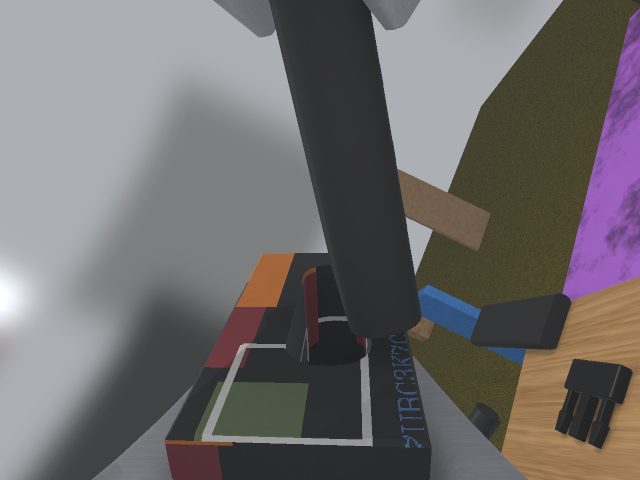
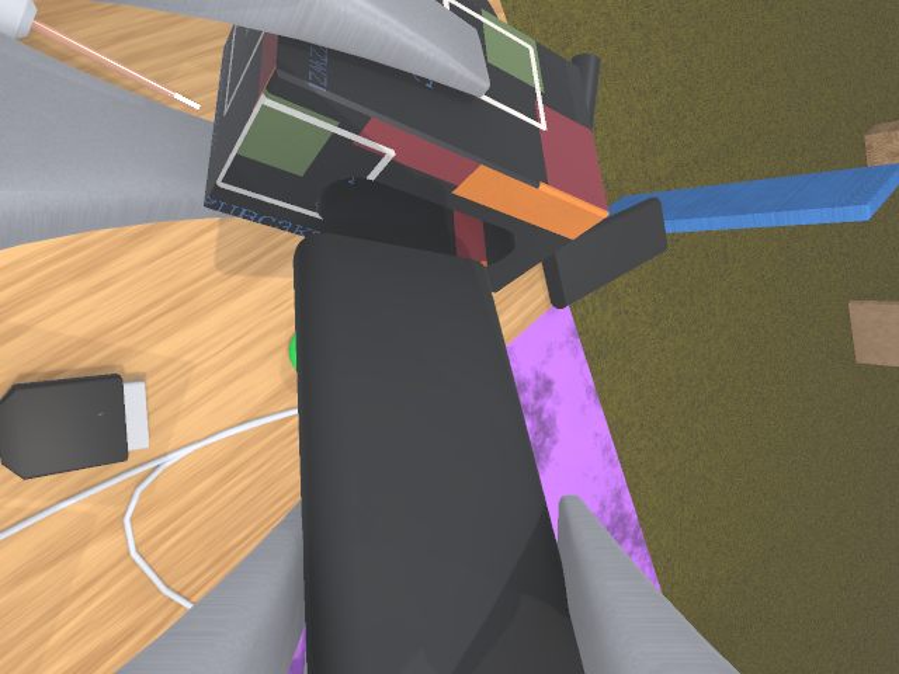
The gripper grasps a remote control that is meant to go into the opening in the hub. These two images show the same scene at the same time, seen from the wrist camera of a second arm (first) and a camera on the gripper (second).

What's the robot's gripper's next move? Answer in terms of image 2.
Swing the remote control's back end 6° left and 9° farther from the camera, pivoting on its leading end. Twist it 9° clockwise, as seen from its back end. Shift the remote control 6.3 mm right and 5.6 mm closer to the camera. Then slide it straight in.
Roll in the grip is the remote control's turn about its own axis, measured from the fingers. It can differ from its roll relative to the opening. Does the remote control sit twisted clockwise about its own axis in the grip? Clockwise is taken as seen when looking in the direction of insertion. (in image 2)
yes
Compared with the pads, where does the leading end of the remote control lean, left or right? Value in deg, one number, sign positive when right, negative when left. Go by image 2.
-10
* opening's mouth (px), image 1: (332, 304)
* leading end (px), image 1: (368, 285)
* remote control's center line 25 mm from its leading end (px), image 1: (345, 171)
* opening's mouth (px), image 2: (422, 227)
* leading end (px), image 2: (394, 267)
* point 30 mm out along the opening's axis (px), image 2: (429, 361)
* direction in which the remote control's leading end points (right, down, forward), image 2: [-0.16, -0.82, 0.55]
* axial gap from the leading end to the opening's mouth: 5.9 mm
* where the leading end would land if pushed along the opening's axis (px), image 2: (393, 243)
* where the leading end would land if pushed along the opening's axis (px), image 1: (368, 309)
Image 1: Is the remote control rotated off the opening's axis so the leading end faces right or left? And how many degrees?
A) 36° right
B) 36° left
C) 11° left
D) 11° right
D
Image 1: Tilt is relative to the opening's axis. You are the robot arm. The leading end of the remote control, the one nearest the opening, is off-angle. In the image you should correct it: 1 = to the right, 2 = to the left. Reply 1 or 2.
2
